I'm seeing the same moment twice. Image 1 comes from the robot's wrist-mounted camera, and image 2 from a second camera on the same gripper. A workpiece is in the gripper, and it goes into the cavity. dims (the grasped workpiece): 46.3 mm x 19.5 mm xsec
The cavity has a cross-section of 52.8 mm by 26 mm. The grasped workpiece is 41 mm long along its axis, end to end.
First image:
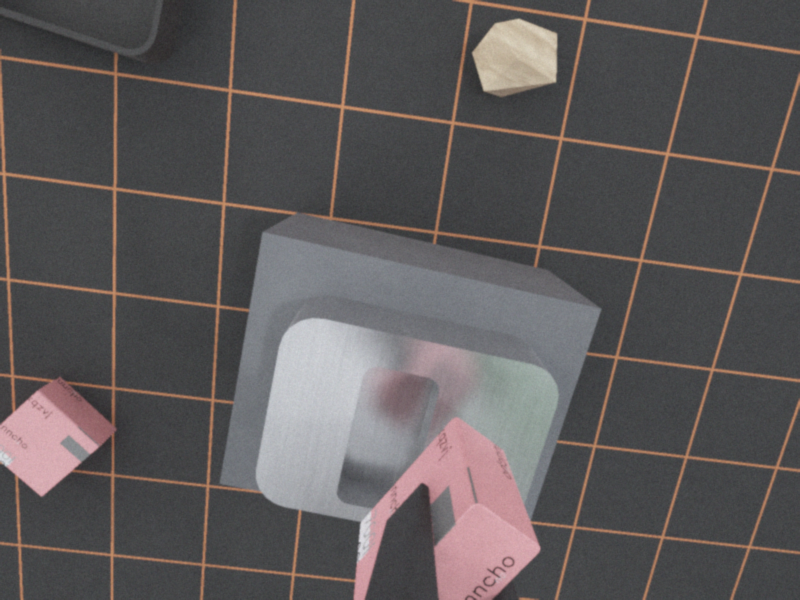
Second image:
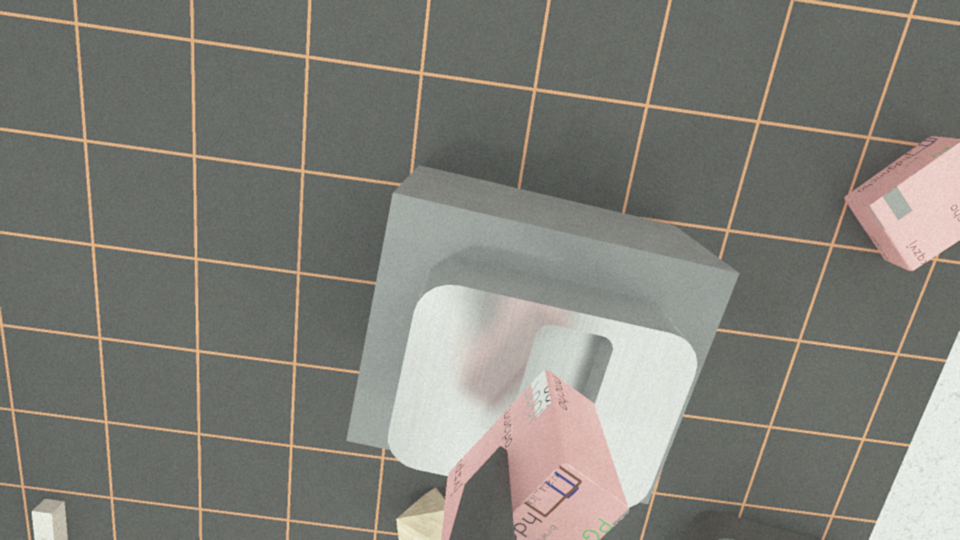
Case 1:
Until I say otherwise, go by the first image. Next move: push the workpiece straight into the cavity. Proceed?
Not yet. Roll the workpiece 25° counterclockwise, as seen from its rear end. Move the workpiece 13.5 mm left. Then push it straight in.
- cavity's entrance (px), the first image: (386, 442)
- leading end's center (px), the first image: (431, 489)
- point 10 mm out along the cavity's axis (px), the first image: (386, 458)
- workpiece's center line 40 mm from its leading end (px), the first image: (442, 591)
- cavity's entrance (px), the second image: (556, 400)
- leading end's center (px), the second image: (519, 441)
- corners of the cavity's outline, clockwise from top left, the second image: (539, 321), (616, 339), (571, 472), (500, 456)
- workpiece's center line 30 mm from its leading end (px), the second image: (526, 516)
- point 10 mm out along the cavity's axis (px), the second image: (559, 417)
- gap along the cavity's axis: 25.2 mm
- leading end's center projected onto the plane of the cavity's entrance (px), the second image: (516, 396)
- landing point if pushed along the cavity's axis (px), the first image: (426, 446)
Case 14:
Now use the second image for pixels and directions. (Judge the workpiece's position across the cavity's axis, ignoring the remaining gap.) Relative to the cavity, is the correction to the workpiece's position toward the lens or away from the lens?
Away from the lens
